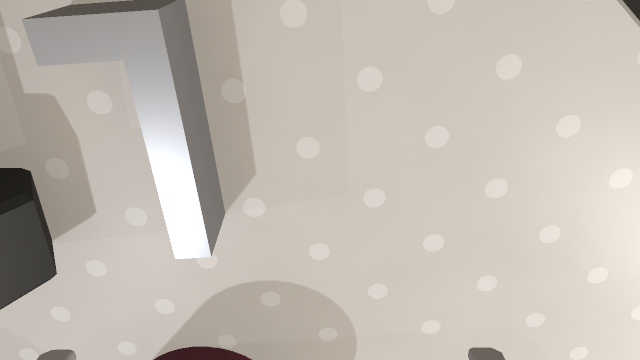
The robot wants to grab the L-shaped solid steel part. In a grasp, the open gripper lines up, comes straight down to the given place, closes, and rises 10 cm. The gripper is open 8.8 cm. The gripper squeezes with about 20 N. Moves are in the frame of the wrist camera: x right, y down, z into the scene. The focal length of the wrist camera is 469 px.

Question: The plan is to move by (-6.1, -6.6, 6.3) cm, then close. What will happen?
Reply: It's held firmly, and lifts cleanly.
